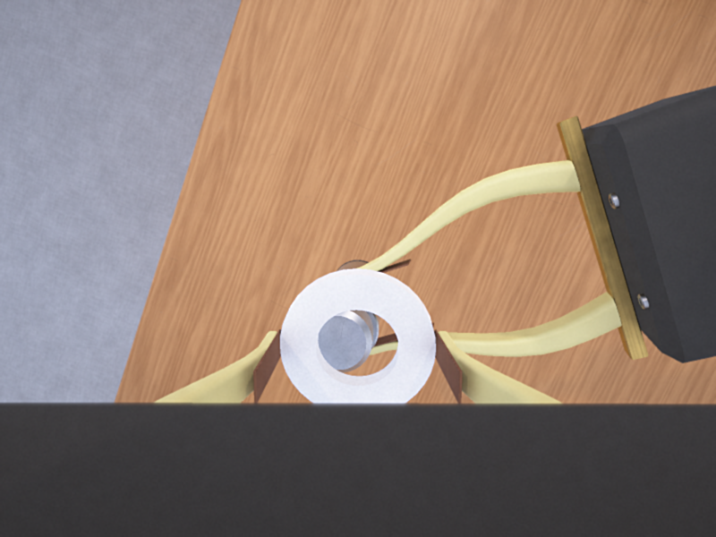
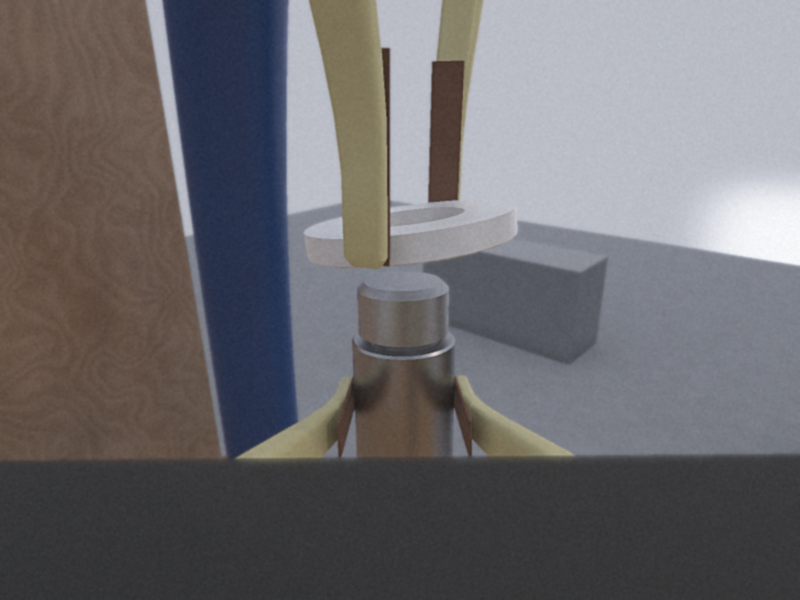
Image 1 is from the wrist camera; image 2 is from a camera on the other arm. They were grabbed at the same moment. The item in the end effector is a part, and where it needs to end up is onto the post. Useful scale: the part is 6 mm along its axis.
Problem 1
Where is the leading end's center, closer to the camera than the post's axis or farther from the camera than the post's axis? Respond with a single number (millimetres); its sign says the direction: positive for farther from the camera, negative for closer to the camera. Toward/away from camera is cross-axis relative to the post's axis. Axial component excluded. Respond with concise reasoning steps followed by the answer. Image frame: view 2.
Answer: View 2: leading end at (411, 242), post at (402, 280)
View 1: leading end at (358, 340), post at (338, 343)
Let g be the gap along the axis, d the offset away from view 2's camera, and s the offset to the right in view 2
s ≈ 2.3 mm
In view 2 it looks 9.2 mm out along the axis: 0.97 g + 0.26 d = 9.2
In view 1 it looks 6.0 mm across the axis (right is positive): -0.78 d - 0.63 s = 6.0
Solving: g = 12.0 mm, d = -9.5 mm
=> -9.5
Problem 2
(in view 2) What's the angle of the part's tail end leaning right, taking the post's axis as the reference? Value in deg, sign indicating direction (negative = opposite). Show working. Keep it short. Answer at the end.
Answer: Leading end at (411, 242)
10 mm back along its center line: (406, 200)
If it were straight, that would be at (411, 199)
The difference has a component of 4.8 px left
At about 4.28 px/mm, that's 4.8 / 4.28 = 1.1 mm
Its tail end leans asin(1.1 / 10) = 6° that way, so its leading end points right
=> -6
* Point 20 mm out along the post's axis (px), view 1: (330, 364)
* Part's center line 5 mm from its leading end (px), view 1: (357, 347)
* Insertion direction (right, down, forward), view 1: [0.08, -0.18, 0.98]
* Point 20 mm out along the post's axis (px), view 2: (401, 203)
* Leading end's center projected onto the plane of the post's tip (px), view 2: (412, 290)
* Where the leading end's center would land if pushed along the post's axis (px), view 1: (360, 329)
